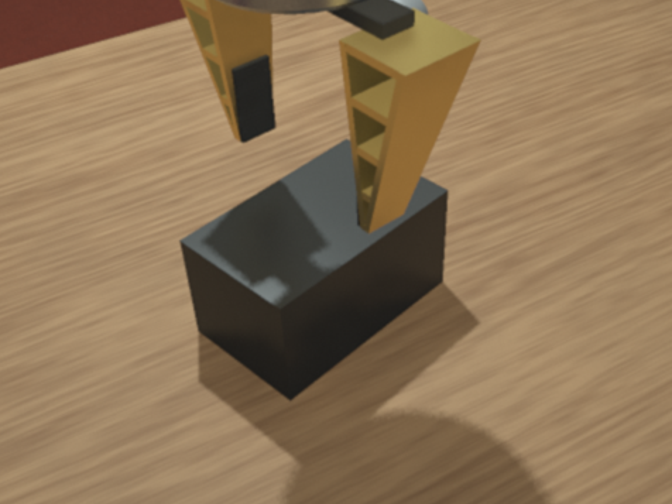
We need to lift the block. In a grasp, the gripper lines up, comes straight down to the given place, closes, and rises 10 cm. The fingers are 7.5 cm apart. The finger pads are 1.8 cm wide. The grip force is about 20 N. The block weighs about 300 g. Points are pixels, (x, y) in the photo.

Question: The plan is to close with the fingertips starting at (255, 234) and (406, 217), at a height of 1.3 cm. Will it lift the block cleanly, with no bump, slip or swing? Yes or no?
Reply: No
